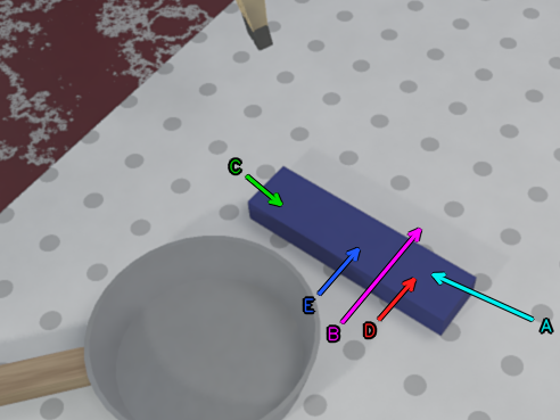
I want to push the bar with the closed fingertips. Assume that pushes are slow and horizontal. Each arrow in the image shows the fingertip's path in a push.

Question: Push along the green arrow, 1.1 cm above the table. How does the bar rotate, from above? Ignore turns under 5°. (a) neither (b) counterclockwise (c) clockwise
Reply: a
